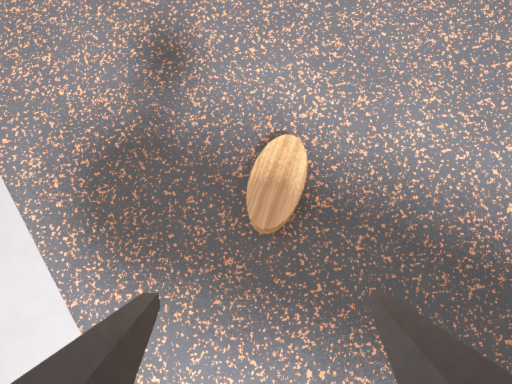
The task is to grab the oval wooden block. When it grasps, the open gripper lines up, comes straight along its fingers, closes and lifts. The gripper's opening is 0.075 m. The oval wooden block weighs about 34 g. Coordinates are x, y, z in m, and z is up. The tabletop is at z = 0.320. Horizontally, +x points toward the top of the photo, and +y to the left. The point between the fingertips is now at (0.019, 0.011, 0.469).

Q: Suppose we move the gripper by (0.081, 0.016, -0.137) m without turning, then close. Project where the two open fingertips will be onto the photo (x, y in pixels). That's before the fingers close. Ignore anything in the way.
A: (195, 187) and (290, 186)

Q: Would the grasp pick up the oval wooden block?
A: No

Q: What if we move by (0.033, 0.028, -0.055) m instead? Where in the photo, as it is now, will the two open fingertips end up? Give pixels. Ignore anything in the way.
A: (139, 231) and (280, 230)

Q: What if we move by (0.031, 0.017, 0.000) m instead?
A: (121, 214) and (318, 212)

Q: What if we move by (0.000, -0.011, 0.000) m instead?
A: (189, 299) and (400, 299)

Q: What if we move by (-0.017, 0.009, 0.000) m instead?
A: (130, 350) and (347, 350)
